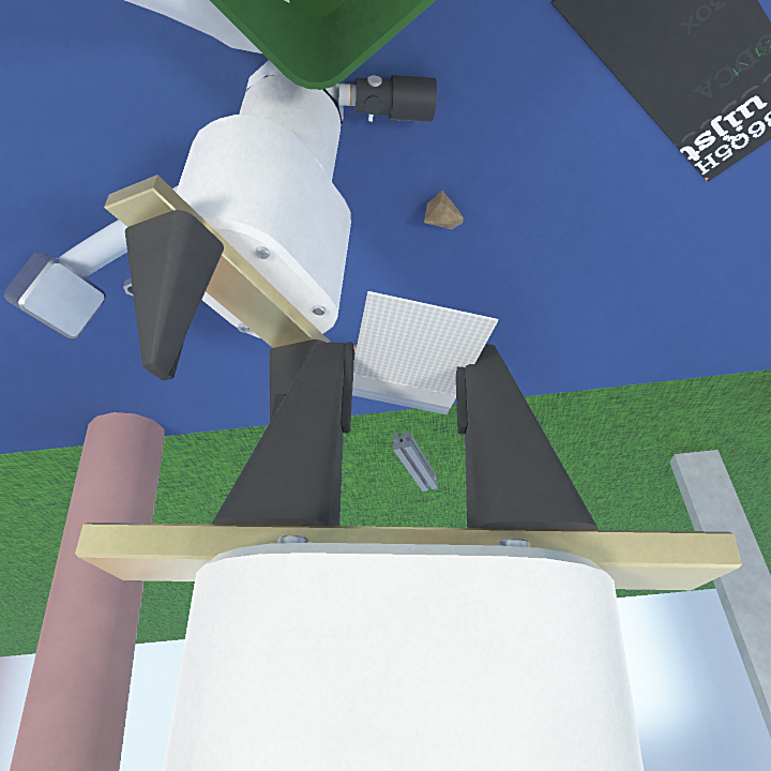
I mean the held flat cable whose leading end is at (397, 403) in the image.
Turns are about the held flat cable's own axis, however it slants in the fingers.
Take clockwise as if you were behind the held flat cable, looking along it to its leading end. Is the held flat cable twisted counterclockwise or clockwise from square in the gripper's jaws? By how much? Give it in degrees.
8° clockwise
